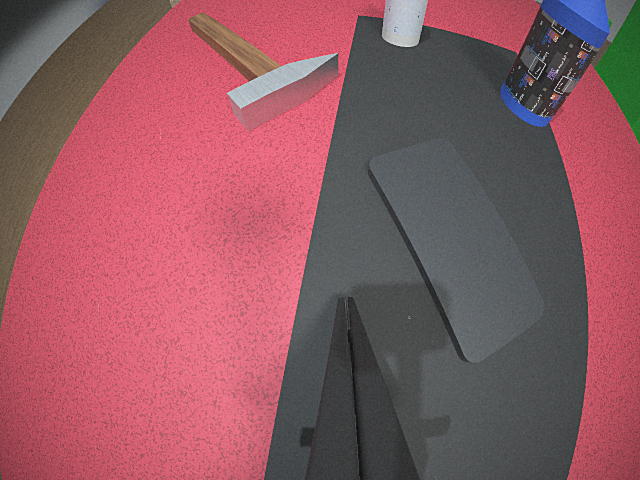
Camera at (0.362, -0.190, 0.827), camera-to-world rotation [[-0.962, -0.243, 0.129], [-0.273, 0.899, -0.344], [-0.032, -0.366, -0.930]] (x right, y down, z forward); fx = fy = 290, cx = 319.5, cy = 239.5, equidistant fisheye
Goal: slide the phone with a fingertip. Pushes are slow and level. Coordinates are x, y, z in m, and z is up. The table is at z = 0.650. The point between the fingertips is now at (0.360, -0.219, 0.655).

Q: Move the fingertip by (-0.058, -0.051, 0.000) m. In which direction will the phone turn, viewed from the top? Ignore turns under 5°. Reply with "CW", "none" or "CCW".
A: none

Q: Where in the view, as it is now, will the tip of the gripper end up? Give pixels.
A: (448, 248)
